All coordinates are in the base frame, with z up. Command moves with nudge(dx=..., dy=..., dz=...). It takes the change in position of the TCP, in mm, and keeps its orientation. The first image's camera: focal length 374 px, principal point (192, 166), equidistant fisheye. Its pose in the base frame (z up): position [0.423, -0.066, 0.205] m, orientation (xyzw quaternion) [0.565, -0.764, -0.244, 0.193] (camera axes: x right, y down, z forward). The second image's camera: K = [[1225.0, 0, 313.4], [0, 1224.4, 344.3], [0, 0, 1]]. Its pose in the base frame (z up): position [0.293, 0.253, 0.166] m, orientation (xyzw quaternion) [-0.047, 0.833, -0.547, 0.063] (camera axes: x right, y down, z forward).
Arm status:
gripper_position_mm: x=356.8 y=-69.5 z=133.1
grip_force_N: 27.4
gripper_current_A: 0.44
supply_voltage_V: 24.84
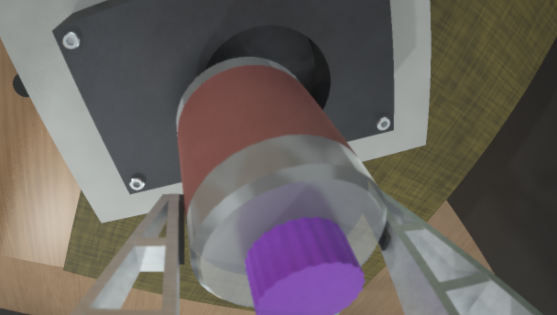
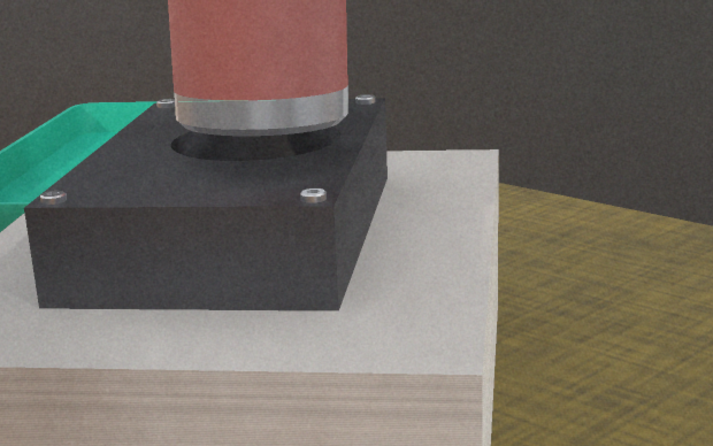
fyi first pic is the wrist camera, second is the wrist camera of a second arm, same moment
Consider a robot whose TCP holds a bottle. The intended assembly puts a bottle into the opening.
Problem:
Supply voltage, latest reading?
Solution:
24.84 V
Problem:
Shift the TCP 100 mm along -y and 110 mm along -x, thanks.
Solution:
nudge(dx=-110.0, dy=-100.0, dz=0.0)
